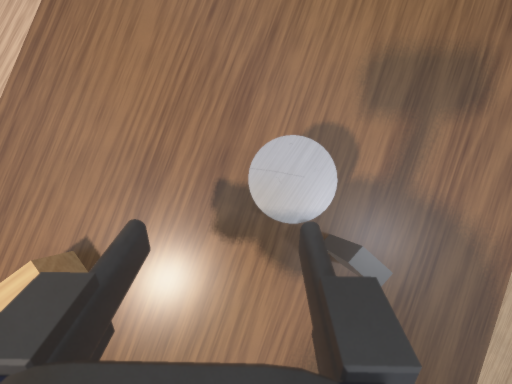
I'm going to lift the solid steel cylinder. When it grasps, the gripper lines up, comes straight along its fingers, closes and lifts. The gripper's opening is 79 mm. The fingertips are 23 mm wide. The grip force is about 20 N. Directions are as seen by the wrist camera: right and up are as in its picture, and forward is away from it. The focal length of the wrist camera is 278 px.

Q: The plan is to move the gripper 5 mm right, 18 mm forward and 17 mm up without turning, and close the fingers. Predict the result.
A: A finger hits the solid steel cylinder on the way in.
